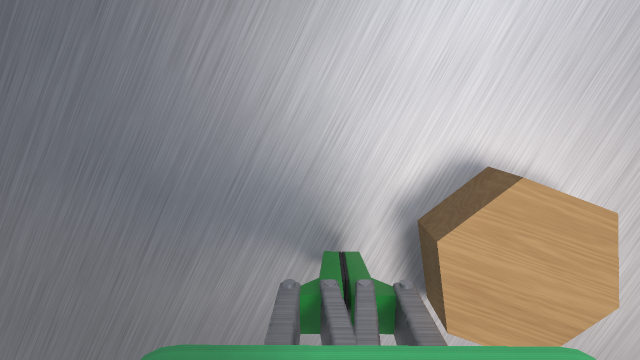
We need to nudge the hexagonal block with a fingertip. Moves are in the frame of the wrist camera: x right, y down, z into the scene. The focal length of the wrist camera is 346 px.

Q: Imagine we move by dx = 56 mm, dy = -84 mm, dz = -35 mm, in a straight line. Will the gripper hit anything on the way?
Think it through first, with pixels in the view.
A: Path of the gripper's tip: (341, 266) to (494, 68)
Height above the table: 14 mm to 32 mm
Nothing is in the way.
Answer: No

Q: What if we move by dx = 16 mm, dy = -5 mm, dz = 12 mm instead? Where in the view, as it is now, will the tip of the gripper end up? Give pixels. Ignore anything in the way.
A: (370, 249)

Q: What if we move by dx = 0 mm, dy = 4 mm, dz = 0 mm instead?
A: (341, 274)

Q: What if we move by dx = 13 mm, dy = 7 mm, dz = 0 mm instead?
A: (368, 281)

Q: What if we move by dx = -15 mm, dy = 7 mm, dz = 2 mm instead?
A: (310, 279)
